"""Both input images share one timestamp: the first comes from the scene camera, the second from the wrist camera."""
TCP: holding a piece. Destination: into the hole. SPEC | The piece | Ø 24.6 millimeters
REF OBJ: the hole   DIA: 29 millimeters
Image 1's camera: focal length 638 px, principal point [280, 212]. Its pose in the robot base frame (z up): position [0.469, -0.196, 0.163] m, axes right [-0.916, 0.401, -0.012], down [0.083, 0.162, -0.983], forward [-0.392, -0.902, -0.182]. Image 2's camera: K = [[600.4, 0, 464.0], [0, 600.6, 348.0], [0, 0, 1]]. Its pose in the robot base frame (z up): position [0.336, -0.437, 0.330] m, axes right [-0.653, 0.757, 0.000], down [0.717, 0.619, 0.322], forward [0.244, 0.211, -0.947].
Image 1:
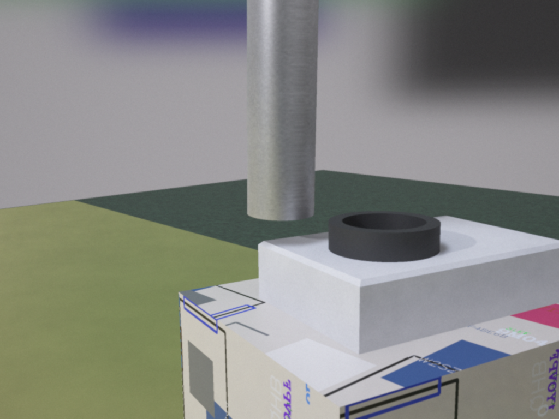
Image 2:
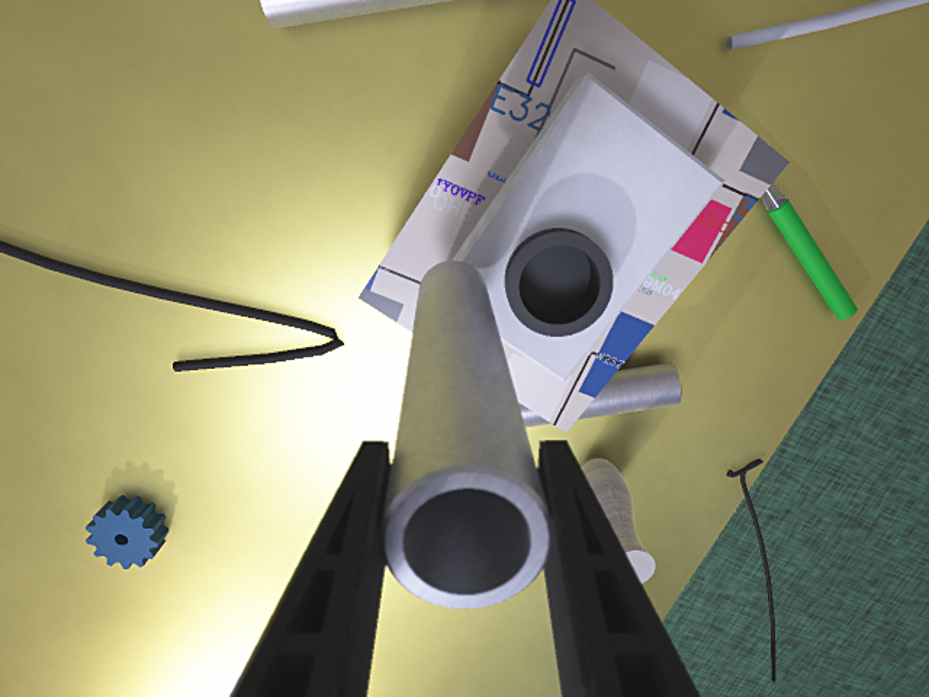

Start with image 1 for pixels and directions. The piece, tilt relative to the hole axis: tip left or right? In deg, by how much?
1.4° left
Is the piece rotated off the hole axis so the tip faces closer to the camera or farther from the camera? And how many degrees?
1.6° farther
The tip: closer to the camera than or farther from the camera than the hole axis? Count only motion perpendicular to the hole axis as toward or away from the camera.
farther
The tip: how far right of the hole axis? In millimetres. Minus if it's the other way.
-36.7
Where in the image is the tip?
[280, 213]
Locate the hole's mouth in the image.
[383, 220]
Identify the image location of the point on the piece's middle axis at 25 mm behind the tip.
[281, 145]
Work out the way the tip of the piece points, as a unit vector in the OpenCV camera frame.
[-0.01, 0.98, 0.21]
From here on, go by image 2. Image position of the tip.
[452, 294]
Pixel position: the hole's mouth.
[559, 285]
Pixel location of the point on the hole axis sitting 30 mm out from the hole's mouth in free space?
[574, 307]
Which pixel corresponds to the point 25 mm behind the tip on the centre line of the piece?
[454, 314]
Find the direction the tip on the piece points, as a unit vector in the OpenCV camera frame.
[-0.03, -0.34, 0.94]
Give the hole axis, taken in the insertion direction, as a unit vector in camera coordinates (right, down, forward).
[0.00, -0.32, 0.95]
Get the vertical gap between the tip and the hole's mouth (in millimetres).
0.6
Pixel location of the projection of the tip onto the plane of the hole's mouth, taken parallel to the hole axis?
[452, 294]
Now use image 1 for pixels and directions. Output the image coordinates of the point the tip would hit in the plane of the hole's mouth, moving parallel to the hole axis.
[280, 214]
